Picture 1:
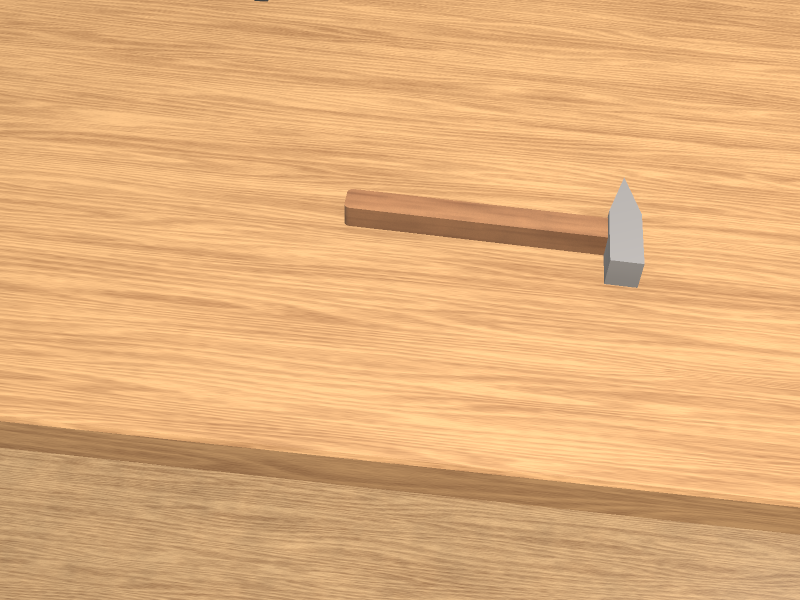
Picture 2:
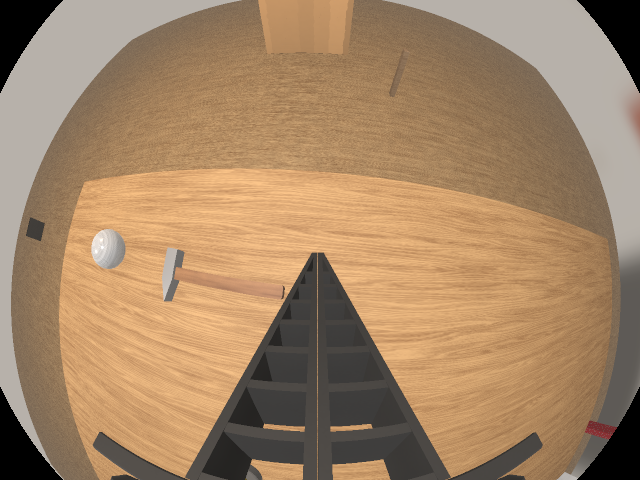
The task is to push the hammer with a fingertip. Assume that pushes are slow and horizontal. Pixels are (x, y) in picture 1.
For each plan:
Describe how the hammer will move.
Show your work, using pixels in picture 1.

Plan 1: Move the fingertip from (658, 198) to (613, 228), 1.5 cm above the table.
Center of mass: (604, 236)
Looking along the push, its line passes 0.2 cm left of the center of mass.
That leaves almost no lever to turn it.
Answer: It slides along with almost no turn.
